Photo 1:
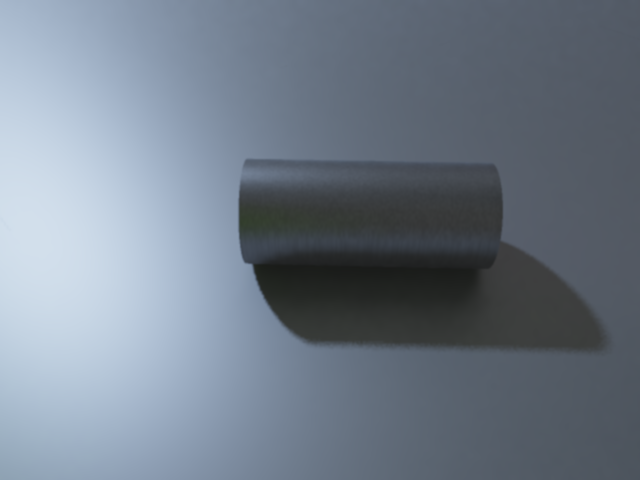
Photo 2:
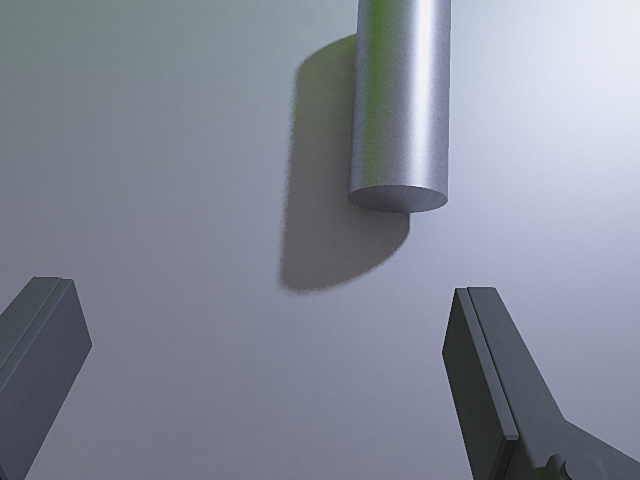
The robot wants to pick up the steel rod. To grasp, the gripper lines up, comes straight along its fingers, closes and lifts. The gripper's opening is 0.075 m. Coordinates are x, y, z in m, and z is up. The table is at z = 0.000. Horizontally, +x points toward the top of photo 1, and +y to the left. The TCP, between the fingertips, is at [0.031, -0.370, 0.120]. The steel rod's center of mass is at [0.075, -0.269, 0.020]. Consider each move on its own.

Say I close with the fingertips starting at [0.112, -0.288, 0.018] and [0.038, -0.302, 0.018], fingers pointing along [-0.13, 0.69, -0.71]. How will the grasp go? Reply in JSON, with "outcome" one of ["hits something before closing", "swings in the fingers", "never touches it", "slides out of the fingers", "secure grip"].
{"outcome": "swings in the fingers"}

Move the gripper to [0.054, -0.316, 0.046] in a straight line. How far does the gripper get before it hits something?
All the way

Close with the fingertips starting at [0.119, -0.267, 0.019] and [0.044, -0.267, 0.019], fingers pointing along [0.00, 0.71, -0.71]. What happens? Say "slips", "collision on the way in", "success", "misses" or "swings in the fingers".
success
